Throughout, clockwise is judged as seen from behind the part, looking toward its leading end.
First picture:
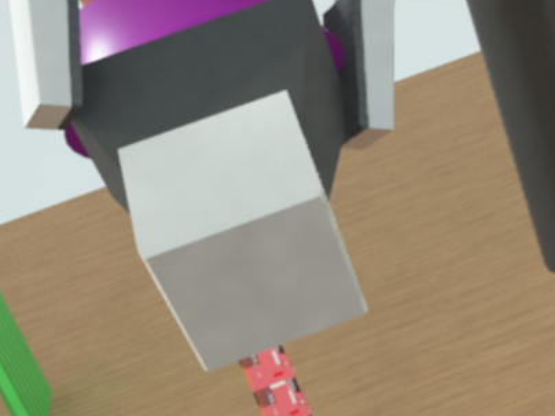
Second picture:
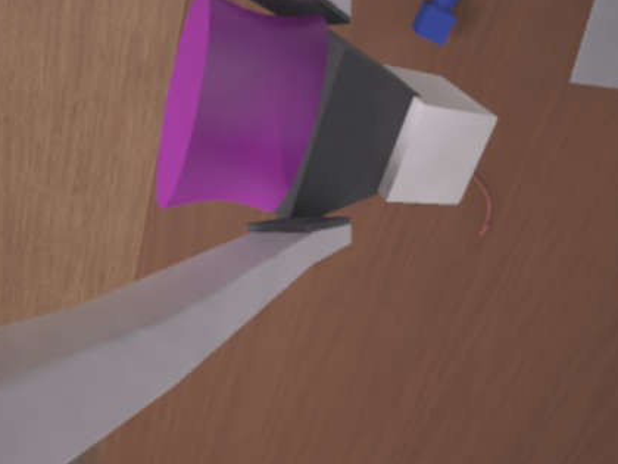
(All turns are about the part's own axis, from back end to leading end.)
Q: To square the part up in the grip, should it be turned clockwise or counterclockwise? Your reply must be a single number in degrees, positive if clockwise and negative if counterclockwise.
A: -31
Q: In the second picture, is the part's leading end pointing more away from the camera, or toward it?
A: away
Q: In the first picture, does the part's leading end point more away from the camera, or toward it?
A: toward
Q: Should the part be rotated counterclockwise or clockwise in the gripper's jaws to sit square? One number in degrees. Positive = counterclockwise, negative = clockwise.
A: 31
